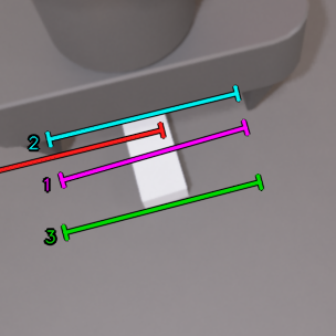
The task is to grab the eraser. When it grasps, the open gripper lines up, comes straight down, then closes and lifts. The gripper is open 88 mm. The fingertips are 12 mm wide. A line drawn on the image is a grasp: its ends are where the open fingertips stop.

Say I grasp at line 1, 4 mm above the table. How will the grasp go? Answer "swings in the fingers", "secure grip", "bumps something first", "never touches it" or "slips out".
secure grip
